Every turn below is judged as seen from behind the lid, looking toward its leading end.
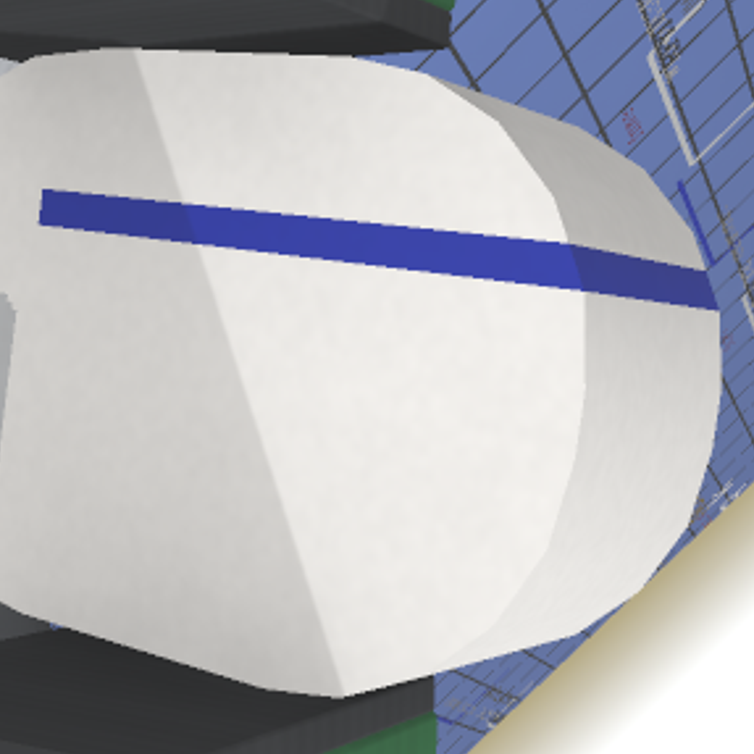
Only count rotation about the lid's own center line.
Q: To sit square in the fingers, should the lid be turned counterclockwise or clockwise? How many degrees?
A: counterclockwise, 7°
